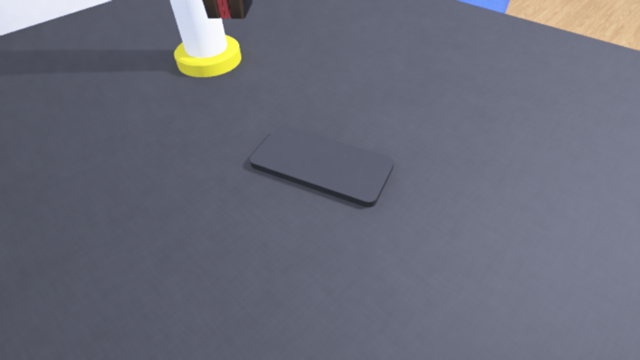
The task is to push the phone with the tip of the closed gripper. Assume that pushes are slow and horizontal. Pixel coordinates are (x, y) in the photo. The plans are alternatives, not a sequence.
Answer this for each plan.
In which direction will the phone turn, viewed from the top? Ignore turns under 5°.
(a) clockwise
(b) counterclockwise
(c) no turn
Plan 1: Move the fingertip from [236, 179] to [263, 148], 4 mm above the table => a
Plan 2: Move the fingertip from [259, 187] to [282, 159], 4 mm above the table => a
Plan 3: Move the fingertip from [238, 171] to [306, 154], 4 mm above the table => a
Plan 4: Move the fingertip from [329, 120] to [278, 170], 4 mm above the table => b
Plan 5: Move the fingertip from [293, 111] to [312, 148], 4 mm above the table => b
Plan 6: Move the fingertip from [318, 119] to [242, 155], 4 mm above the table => b
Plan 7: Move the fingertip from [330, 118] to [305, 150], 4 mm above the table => b
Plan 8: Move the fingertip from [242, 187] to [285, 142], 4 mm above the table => a
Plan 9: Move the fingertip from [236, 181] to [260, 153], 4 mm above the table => a
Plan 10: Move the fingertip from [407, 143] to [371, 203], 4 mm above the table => a
